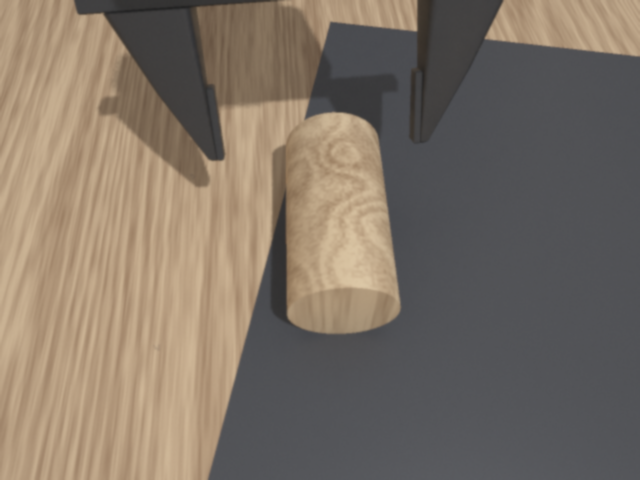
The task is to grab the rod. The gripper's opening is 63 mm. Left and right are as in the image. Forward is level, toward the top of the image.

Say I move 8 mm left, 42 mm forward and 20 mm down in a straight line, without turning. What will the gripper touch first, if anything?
Nothing
